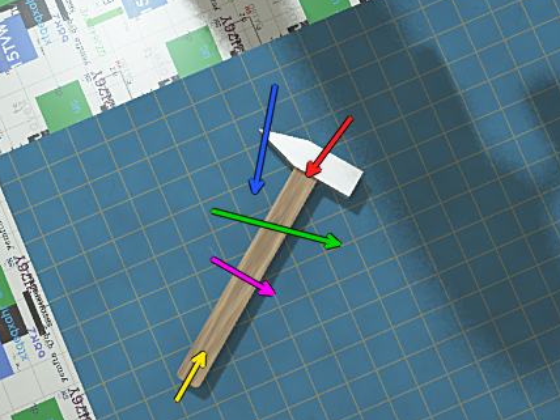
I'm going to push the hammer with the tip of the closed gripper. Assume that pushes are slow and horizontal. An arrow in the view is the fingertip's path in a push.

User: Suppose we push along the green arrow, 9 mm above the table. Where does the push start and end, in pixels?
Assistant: From [213, 211] to [338, 243]

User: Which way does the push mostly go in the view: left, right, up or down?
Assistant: right

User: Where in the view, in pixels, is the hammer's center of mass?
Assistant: [307, 177]

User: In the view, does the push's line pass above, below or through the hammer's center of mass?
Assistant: Below it

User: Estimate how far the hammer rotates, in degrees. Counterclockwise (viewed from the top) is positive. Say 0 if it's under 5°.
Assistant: 58
